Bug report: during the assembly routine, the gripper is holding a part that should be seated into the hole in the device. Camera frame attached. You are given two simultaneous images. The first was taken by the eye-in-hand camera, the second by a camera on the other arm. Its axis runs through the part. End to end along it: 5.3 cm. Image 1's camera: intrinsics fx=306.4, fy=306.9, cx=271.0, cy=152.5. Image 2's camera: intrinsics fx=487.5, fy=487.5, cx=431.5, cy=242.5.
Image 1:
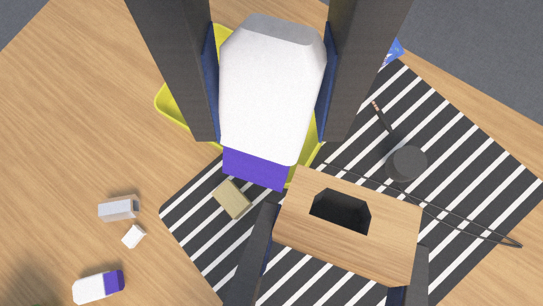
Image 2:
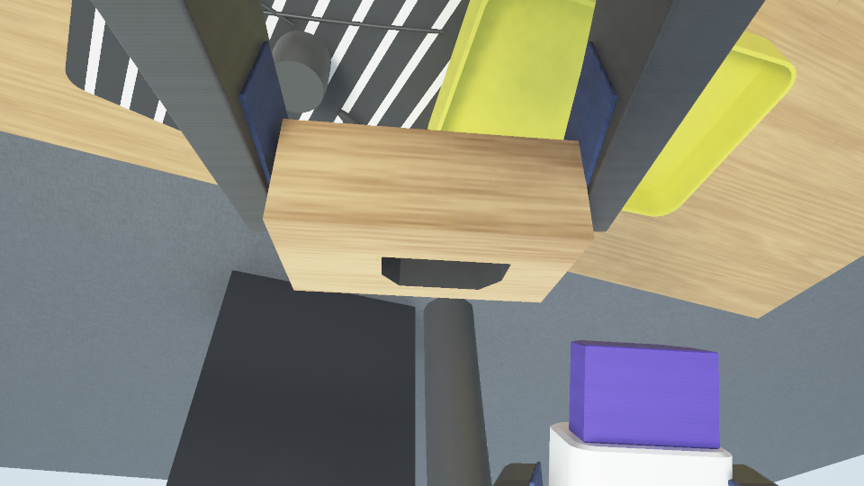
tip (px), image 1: (257, 170)
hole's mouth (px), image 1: (341, 209)
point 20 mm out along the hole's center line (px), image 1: (354, 192)
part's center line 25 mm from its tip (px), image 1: (265, 118)
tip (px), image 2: (635, 345)
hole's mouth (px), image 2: (442, 274)
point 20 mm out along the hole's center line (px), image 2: (441, 383)
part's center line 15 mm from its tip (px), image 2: (634, 432)
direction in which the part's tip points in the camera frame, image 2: [0.06, -0.99, 0.12]
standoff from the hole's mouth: 12.3 mm
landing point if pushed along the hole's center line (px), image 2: (624, 281)
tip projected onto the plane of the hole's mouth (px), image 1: (258, 182)
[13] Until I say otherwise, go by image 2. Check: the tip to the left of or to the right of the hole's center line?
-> right
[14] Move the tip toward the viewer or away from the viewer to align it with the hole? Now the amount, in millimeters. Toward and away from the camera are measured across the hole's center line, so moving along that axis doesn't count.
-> 8.8 mm toward
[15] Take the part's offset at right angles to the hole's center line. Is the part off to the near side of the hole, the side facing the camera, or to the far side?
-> far
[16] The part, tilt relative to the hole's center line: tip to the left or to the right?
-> right
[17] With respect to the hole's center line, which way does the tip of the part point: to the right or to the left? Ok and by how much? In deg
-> 6° right
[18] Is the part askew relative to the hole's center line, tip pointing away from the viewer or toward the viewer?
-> toward
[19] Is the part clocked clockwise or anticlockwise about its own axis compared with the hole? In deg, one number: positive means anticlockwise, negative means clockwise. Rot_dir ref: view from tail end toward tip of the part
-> 2
